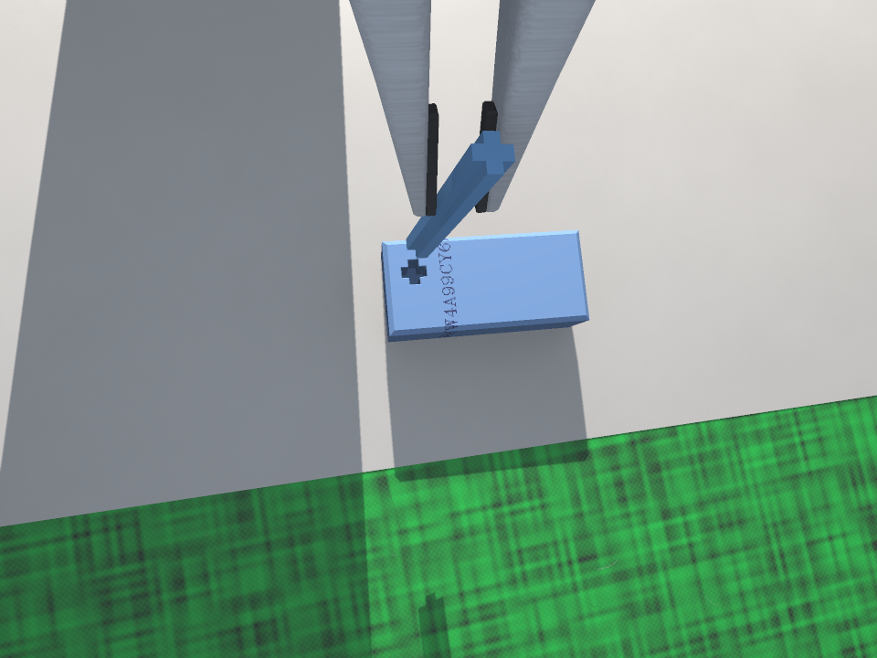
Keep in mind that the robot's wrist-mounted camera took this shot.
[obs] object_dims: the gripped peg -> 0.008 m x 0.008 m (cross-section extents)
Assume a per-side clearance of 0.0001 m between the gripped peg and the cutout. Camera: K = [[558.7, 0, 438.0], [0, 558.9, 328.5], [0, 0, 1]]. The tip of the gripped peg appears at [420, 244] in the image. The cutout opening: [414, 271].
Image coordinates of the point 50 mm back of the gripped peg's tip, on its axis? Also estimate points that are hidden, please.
[474, 176]

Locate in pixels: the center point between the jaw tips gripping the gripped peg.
[454, 209]

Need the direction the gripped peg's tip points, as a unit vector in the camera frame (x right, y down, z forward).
[-0.24, 0.12, 0.96]

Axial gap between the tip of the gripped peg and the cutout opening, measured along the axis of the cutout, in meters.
Hard to tell when looking along the axis: probably 0.019 to 0.038 m. A side view would help.

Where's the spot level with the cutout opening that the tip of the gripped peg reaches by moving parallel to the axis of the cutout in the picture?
[413, 265]

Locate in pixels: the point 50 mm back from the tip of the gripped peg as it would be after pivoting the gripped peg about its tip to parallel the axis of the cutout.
[441, 175]

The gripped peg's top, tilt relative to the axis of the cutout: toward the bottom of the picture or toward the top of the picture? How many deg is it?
0°

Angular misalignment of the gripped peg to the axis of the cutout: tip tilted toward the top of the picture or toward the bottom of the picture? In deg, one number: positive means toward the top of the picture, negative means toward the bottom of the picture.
0

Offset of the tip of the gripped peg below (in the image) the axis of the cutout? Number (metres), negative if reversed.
-0.002

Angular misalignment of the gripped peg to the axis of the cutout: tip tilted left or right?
left

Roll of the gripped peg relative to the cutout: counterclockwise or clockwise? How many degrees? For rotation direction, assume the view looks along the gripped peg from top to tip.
0°
